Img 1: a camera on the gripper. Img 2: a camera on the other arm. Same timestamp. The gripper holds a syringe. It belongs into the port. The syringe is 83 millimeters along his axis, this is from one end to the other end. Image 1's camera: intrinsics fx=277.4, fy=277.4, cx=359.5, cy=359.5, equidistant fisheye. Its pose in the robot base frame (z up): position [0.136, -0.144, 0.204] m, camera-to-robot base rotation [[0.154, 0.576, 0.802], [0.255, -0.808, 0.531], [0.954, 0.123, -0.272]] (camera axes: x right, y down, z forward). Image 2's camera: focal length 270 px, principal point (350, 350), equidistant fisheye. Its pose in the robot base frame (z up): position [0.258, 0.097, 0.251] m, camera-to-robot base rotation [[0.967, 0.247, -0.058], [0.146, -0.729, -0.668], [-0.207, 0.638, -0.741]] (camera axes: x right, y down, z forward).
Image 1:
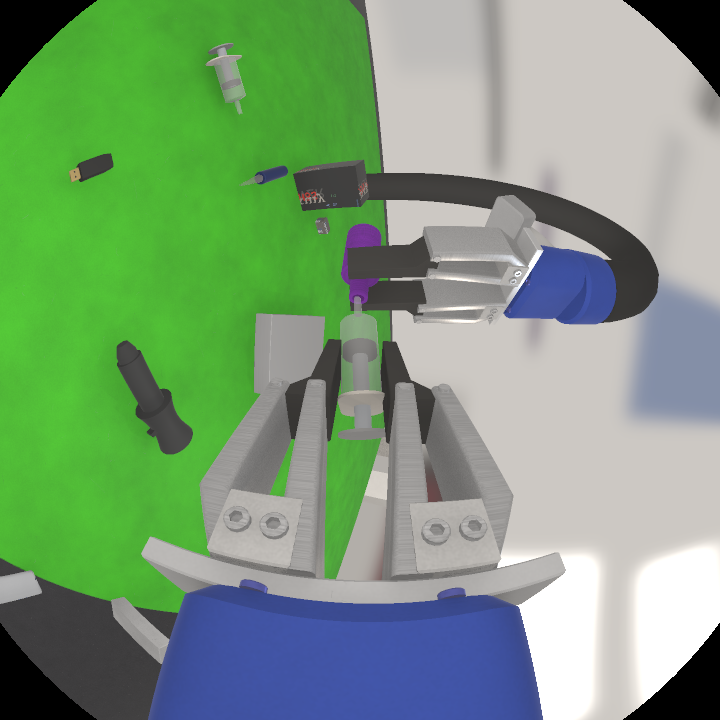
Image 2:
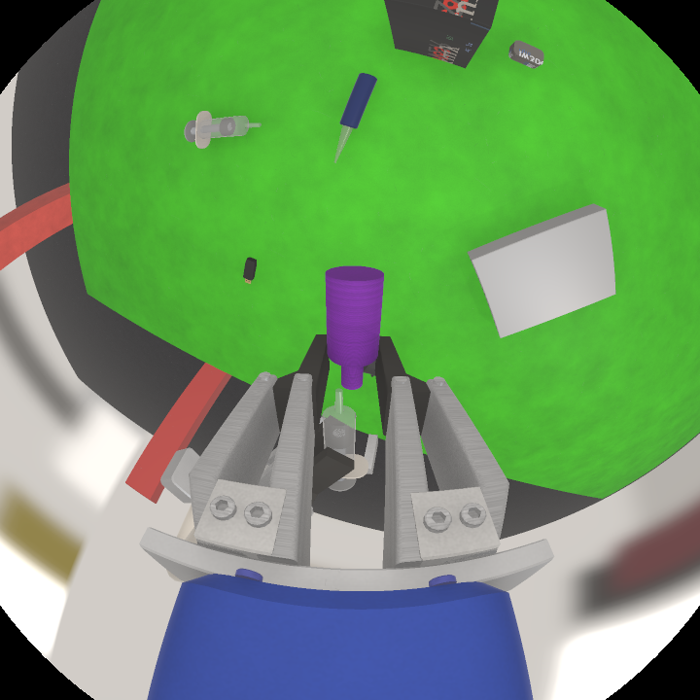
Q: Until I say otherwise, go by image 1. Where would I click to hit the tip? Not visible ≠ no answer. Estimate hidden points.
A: (357, 298)
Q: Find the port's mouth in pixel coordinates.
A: (358, 298)
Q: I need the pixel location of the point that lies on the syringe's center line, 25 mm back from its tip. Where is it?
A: (358, 333)
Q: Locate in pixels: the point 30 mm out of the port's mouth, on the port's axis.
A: (354, 338)
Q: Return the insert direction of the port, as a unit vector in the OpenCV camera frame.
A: [0.07, -0.90, 0.43]
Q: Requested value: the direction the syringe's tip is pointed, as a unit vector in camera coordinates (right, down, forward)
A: [-0.04, -0.90, 0.43]
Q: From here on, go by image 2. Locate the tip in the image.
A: (339, 390)
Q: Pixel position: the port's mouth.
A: (351, 382)
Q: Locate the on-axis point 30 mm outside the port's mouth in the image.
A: (350, 419)
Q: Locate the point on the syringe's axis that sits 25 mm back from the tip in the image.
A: (339, 422)
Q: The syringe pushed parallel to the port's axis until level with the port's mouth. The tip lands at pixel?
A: (339, 382)
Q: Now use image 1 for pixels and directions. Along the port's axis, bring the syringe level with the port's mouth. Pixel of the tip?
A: (358, 291)
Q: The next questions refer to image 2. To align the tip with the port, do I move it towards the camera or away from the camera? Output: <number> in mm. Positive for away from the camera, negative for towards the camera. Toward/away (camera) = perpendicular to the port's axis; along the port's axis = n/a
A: -0.2
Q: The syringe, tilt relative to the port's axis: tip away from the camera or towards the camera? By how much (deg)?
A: 6° away
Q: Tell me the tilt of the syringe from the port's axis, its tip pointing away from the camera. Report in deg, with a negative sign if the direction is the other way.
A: 6
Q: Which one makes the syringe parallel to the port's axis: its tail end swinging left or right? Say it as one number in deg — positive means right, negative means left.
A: 0
